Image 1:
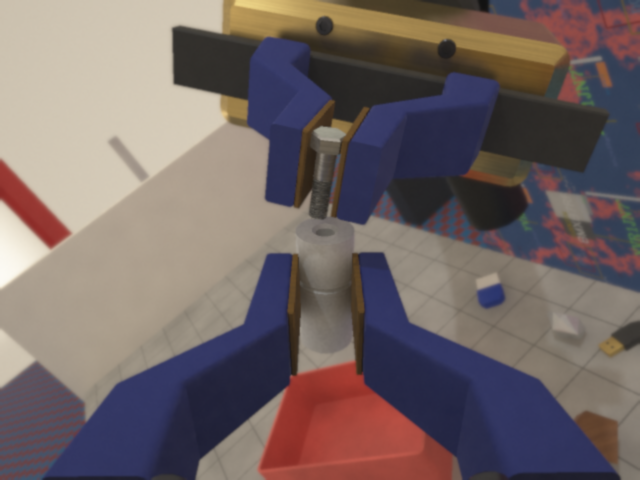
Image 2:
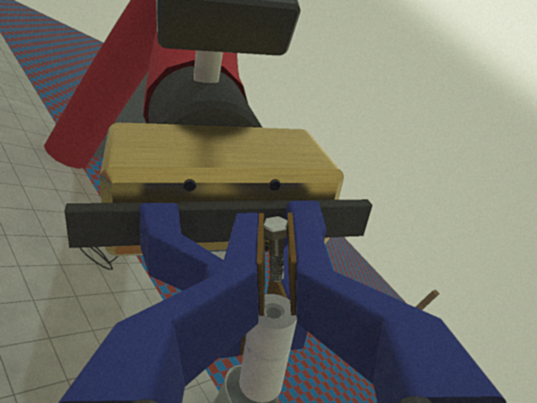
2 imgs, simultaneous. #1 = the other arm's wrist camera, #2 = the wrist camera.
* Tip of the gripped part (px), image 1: (317, 215)
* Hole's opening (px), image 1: (325, 229)
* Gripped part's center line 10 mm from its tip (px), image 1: (324, 171)
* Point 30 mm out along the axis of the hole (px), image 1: (323, 92)
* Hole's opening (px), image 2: (273, 310)
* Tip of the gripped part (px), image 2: (276, 277)
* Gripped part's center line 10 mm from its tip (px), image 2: (276, 247)
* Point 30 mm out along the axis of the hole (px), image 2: (291, 217)
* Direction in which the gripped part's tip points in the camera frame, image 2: [0.02, 0.87, 0.49]
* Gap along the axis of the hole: 7 mm
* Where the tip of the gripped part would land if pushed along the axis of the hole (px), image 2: (273, 295)
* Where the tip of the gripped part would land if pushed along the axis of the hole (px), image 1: (318, 243)

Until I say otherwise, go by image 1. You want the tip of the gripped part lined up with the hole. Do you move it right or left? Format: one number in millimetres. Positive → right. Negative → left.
1

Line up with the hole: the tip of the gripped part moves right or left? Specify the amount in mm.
1 mm right

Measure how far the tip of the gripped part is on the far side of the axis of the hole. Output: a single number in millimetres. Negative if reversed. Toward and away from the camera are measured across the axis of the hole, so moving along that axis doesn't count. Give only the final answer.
-6

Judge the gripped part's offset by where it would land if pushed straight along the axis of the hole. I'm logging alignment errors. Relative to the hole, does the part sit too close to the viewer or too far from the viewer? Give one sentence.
It sits too close to the viewer.

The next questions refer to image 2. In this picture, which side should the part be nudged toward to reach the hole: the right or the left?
It should be nudged toward the right.

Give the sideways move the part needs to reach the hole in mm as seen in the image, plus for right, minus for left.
+1 mm
